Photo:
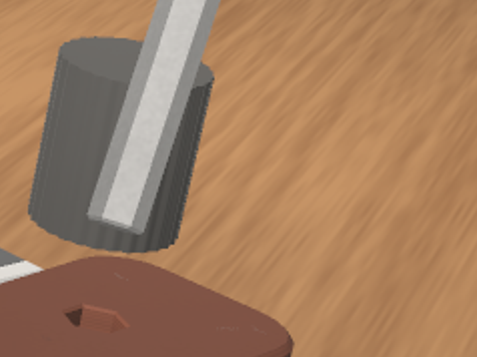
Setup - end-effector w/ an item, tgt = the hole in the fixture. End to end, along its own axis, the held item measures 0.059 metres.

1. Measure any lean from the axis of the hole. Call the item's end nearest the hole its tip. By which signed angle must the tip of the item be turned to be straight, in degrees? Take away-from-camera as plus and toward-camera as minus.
+25°

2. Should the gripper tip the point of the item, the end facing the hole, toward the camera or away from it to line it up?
Away from it

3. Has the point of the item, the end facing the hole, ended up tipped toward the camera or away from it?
Toward the camera

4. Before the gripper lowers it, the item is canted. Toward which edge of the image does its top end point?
Right

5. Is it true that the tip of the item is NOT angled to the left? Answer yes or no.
no

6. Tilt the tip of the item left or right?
Right
